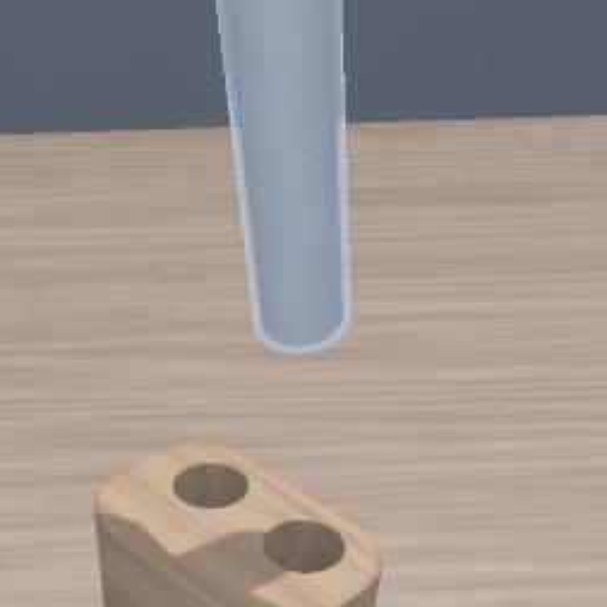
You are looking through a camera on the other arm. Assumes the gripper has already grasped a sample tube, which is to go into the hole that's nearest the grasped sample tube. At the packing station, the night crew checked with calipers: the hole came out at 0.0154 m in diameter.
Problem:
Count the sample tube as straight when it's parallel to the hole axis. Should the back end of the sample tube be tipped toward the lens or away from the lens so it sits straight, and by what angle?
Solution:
Away from the lens, 7.4°

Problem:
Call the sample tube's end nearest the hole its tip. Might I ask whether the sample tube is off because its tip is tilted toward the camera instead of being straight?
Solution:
No

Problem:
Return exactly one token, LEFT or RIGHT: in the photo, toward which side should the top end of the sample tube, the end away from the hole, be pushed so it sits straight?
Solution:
RIGHT

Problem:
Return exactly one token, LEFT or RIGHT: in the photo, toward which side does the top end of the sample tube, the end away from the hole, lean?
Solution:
LEFT

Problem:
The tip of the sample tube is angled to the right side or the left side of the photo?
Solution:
It is angled to the right side.

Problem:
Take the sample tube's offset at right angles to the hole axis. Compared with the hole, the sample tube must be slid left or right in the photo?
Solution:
Right

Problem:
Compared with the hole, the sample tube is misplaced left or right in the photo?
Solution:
Left

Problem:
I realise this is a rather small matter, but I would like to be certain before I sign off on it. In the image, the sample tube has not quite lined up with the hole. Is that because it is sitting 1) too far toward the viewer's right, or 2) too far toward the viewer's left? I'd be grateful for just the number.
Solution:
2
